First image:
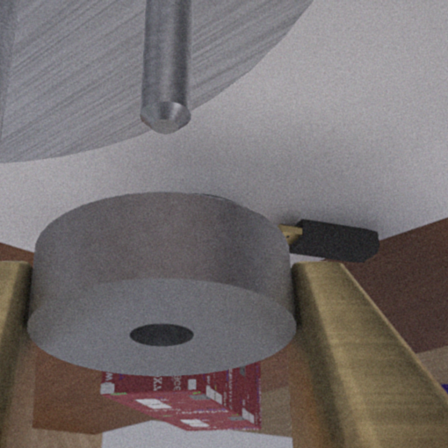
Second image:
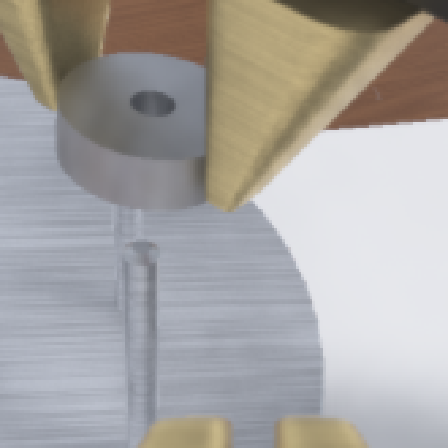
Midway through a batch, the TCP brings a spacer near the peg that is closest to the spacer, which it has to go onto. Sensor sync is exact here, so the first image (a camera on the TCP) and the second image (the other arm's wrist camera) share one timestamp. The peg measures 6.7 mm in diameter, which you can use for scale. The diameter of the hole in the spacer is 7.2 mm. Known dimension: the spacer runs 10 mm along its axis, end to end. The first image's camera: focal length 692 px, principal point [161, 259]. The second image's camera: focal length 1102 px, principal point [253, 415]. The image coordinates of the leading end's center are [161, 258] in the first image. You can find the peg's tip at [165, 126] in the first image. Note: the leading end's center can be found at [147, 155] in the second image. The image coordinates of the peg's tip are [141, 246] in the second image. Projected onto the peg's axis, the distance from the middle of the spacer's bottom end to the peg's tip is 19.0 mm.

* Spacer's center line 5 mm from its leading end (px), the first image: [161, 297]
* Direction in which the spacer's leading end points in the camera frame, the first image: [0.00, -0.89, 0.45]
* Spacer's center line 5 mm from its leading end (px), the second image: [150, 128]
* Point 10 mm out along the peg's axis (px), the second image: [141, 202]
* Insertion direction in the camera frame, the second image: [-0.08, 0.63, 0.77]
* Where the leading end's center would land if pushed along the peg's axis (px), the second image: [147, 242]
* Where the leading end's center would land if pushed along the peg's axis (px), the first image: [166, 120]

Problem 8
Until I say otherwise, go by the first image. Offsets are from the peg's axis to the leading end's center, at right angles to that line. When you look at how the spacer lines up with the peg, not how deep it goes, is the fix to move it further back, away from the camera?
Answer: Yes

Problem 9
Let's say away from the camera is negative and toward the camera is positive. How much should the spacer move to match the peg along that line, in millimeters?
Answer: -1 mm

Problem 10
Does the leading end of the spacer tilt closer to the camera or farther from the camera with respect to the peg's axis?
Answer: Farther

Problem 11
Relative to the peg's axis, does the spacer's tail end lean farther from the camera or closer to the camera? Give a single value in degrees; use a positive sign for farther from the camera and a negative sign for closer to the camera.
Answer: -5

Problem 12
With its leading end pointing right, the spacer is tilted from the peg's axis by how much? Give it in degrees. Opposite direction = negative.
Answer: -2
